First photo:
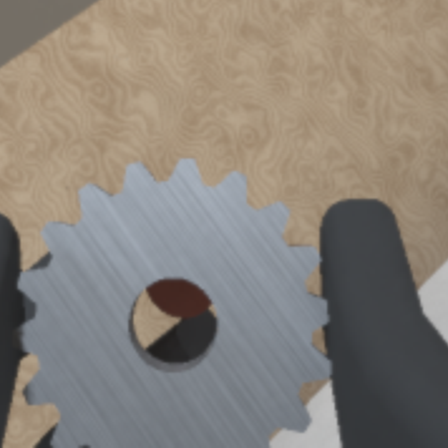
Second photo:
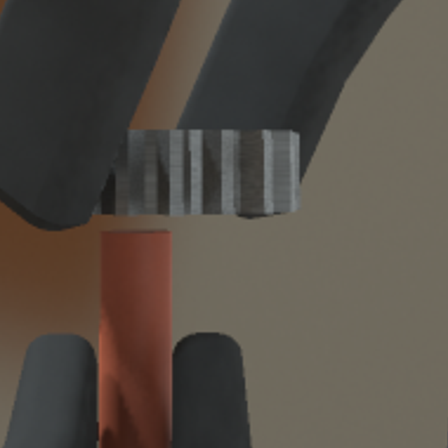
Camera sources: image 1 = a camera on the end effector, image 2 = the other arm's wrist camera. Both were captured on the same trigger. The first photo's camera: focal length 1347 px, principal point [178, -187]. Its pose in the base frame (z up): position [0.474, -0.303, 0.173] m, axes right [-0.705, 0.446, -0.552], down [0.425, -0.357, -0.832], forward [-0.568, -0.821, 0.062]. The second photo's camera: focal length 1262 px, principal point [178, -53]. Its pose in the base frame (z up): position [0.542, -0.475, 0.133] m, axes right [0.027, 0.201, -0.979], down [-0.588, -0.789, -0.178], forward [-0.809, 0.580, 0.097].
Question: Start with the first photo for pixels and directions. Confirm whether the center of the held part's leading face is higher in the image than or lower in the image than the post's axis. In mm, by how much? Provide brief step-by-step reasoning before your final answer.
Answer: Leading end at [175, 318], post at [182, 277]
Gap along the axis ≈ 2.2 mm
Pushed straight on, it lands at [176, 317]
Its miss has a component of 40.2 px toward the bottom of the picture
Scale that way ≈ 11.18 px/mm
Offset = 40.2 / 11.18 = 3.6 mm
=> 3.6 mm lower
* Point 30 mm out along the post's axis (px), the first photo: [173, 292]
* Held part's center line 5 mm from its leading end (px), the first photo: [174, 322]
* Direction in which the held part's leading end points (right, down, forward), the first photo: [0.03, 0.29, 0.96]
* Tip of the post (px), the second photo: [136, 231]
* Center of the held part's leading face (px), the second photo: [159, 210]
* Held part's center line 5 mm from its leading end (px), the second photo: [159, 160]
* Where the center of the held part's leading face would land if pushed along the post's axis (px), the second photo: [159, 232]
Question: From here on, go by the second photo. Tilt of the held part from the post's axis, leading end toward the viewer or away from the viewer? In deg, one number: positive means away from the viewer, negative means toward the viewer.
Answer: 0
